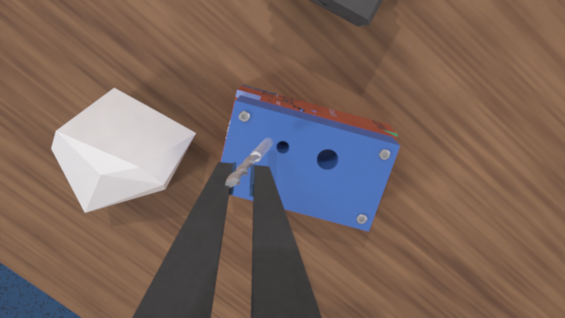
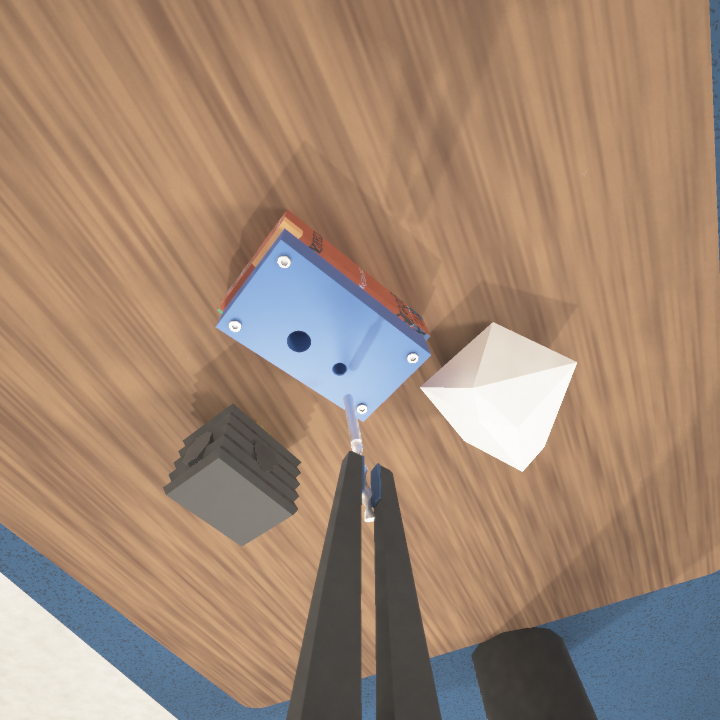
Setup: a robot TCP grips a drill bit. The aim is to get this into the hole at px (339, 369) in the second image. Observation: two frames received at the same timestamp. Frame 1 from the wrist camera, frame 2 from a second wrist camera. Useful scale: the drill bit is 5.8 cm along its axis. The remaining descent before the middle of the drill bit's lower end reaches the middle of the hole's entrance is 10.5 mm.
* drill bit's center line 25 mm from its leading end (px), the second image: (356, 441)
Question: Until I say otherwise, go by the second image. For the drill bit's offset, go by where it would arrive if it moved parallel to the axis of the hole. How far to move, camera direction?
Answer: 7 mm toward the camera.
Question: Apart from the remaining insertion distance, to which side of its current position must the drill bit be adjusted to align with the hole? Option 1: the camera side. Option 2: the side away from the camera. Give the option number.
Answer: 1
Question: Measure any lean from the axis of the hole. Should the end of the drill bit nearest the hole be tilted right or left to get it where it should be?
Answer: right
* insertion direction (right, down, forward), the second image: [-0.06, -0.51, 0.86]
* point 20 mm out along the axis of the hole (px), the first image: (280, 160)
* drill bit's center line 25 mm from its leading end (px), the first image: (255, 156)
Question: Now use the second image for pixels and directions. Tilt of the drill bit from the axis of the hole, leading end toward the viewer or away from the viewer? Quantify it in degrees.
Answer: 5.1° toward
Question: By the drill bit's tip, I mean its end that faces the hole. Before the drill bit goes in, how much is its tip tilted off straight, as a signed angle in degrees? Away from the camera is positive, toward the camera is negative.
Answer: -5.1°
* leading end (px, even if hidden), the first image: (268, 142)
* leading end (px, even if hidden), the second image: (347, 397)
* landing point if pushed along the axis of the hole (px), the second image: (346, 383)
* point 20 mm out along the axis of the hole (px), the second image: (340, 396)
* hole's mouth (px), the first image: (282, 147)
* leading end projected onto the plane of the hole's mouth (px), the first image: (270, 136)
